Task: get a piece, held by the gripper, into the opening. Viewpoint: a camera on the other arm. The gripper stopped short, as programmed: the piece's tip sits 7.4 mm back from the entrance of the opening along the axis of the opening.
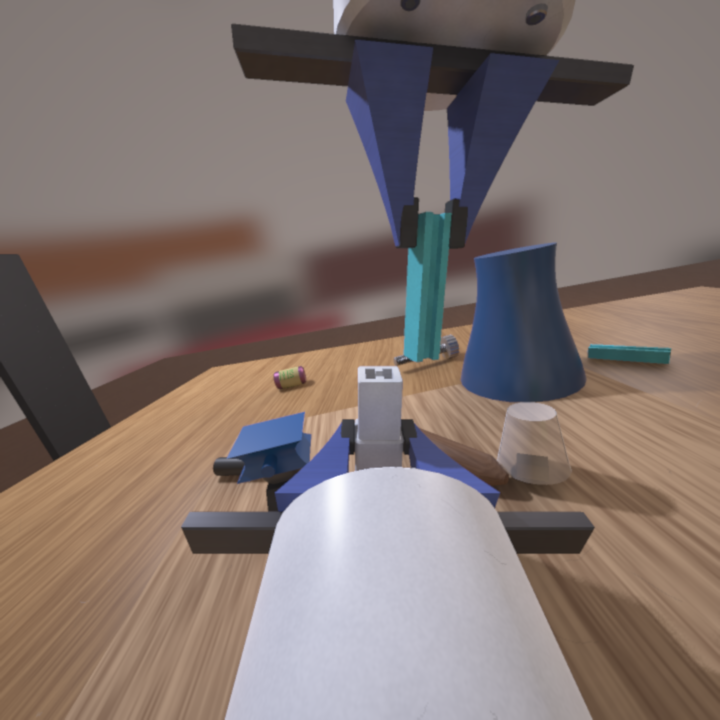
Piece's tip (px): [420, 357]
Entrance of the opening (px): [379, 373]
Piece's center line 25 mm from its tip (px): [424, 298]
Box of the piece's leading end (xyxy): [404, 353, 437, 362]
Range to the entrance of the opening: 12.8 cm
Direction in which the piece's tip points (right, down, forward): [0.00, 0.95, 0.31]
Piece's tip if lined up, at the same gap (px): [379, 357]
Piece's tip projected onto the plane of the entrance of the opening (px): [419, 373]
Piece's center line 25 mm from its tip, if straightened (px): [425, 298]
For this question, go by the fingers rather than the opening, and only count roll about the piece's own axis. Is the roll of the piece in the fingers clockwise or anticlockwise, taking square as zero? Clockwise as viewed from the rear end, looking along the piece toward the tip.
Anticlockwise
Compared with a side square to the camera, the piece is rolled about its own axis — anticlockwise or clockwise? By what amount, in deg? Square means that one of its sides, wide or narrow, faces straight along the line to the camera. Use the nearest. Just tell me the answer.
33° anticlockwise
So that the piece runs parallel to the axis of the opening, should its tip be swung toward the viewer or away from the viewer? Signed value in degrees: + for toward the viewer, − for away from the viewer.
-1
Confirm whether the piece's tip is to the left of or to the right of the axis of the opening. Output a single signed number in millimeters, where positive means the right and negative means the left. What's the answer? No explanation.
18
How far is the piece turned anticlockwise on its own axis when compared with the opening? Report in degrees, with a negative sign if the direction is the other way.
21
